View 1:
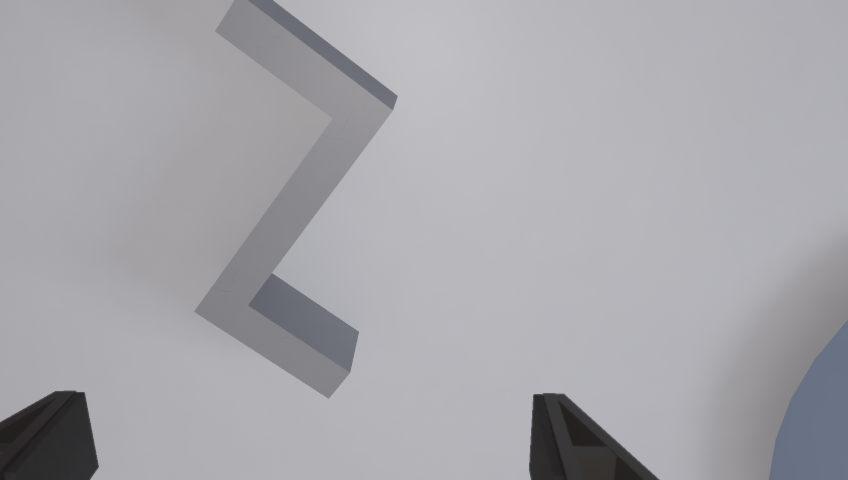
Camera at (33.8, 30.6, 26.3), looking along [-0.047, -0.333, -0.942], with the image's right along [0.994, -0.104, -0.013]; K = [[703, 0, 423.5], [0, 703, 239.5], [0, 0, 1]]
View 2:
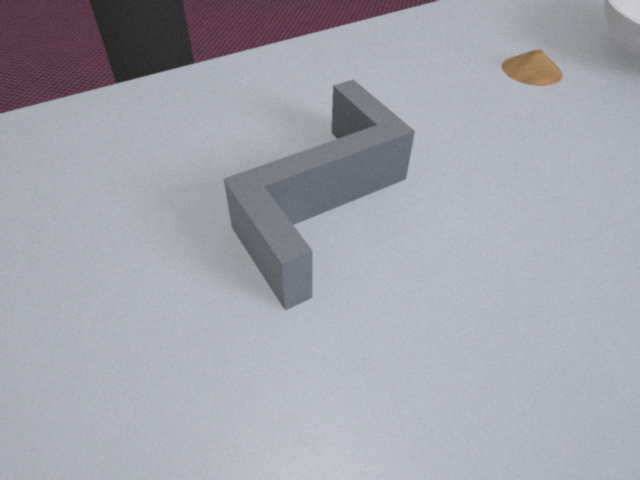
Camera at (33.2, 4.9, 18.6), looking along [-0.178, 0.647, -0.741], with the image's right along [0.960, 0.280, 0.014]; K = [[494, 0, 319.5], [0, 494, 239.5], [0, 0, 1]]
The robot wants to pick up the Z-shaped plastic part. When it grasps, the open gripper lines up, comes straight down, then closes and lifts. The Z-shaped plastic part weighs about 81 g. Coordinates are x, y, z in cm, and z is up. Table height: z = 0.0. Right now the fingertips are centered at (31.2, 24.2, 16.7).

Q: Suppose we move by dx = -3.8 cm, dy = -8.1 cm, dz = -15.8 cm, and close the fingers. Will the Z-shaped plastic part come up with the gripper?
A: No.
